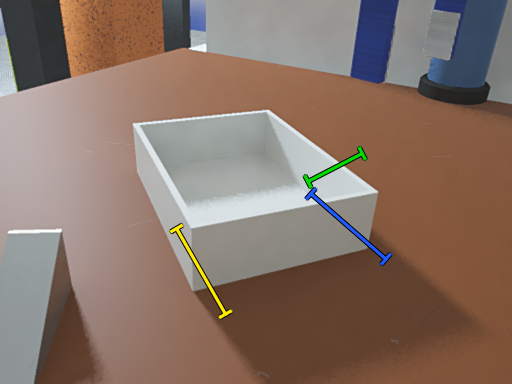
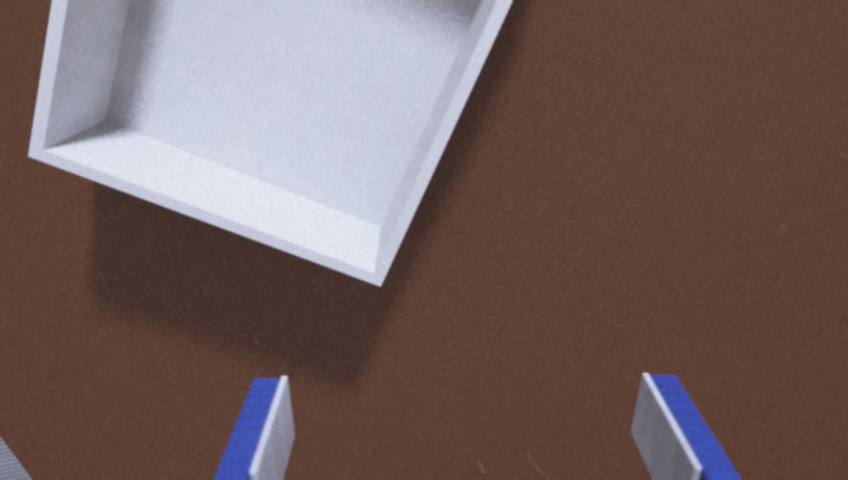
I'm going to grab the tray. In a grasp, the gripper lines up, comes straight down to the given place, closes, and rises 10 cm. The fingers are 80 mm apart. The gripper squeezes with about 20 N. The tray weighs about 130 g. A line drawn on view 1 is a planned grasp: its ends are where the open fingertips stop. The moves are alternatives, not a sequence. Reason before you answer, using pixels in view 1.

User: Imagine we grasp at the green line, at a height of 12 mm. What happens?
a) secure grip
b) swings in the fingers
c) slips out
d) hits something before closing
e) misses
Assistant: Open fingertips: (307, 181) and (362, 153)
Way in: a finger hits the tray at (320, 149).
Answer: d

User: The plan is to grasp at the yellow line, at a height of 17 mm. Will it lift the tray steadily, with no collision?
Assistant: Open fingertips: (176, 228) and (225, 314)
Way in: a finger hits the tray at (177, 191).
Answer: No.
